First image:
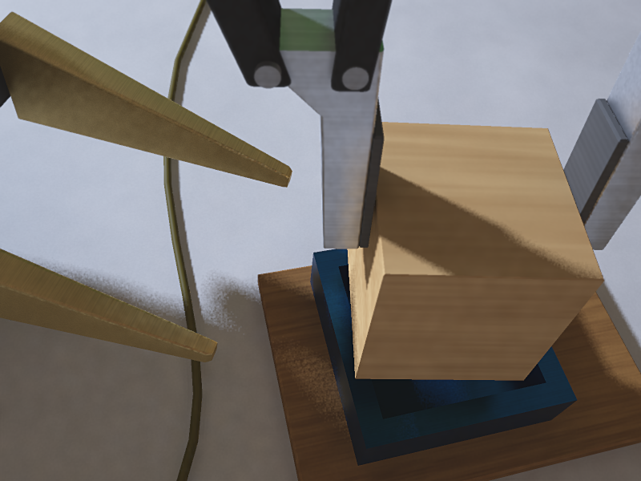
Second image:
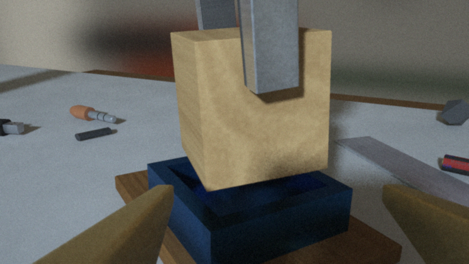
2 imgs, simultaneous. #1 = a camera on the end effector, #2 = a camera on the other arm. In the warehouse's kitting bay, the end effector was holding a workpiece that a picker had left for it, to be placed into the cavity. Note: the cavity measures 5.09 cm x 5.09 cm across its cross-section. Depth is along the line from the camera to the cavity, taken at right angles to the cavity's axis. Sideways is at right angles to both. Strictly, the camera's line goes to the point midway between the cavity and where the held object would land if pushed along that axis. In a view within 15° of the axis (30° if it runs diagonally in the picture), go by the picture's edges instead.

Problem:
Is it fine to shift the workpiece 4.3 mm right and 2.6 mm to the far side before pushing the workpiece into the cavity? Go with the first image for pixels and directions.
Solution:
Not yet. Swing the workpiece's back end 3° to the near side, pivoting on its leading end. Roll it 12° counterclockwise, as seen from its back end. Then make that move, and slide it straight in.

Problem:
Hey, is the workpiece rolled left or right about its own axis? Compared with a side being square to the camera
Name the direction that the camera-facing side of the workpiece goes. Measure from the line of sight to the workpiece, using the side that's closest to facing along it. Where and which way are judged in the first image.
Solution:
right

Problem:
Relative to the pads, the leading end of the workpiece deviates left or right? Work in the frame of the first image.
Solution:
left

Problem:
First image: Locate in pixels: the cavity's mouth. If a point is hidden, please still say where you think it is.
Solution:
[437, 321]

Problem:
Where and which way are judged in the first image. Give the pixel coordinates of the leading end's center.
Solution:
[428, 306]

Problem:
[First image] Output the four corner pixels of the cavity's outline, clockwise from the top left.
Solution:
[338, 266], [482, 241], [546, 382], [382, 419]

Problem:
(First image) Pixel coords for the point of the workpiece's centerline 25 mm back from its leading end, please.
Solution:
[449, 257]

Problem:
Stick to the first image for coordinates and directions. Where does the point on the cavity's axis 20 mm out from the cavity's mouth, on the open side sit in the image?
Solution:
[453, 290]

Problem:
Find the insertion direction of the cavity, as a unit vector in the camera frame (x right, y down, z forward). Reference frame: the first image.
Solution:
[-0.07, 0.55, 0.83]

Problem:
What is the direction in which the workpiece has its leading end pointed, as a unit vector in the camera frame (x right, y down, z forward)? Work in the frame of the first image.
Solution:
[-0.07, 0.61, 0.79]

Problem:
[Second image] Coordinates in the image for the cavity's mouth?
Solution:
[243, 175]

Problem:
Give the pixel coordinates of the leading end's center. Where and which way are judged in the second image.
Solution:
[248, 157]

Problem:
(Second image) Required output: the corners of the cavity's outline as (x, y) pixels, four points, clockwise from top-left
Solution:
[166, 166], [259, 147], [328, 185], [219, 217]

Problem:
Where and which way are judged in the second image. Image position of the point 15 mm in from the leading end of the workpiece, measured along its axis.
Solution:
[246, 122]

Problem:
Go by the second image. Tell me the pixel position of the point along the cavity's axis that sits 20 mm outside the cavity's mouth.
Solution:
[244, 131]

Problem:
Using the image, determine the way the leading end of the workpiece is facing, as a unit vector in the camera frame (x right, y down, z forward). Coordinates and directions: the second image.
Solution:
[0.05, 0.94, 0.33]

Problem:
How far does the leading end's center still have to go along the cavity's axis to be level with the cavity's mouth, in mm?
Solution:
10.5 mm

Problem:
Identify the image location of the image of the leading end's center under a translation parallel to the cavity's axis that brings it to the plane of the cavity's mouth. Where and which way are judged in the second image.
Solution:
[247, 180]

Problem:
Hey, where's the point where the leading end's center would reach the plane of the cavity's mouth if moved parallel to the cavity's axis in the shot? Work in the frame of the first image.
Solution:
[421, 321]

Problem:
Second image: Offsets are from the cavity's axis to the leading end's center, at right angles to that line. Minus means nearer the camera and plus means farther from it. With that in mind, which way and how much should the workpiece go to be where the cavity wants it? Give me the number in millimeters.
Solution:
+4.7 mm

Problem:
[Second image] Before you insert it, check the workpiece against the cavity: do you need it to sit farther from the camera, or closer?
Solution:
Farther
